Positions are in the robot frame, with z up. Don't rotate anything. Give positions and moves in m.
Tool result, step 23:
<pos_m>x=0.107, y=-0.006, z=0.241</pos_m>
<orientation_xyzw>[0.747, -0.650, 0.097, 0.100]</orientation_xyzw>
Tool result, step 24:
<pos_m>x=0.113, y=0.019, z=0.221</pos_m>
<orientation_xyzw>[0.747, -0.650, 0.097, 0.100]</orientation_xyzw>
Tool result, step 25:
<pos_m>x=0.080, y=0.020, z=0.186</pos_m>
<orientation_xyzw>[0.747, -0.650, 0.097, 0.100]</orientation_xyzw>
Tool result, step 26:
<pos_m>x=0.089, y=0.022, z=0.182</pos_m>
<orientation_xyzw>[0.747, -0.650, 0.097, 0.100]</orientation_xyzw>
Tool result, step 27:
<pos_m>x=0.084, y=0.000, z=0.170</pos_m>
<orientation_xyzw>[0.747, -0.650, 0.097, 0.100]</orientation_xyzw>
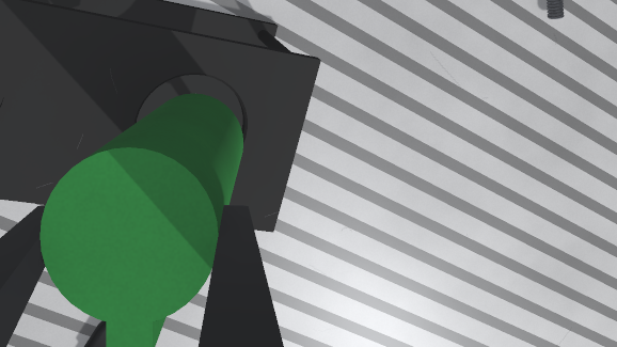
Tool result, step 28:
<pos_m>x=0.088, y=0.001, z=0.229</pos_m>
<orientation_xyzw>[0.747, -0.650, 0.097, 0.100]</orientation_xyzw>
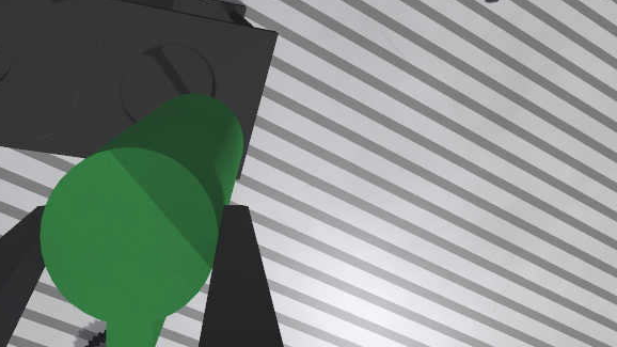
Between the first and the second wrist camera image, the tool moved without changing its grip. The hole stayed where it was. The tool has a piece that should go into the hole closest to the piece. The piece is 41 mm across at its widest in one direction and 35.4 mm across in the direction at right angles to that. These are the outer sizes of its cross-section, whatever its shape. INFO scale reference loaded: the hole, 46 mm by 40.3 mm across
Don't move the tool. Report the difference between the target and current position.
x=0.000, y=0.000, z=0.000
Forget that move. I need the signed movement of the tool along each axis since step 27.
x=0.004, y=0.001, z=0.059
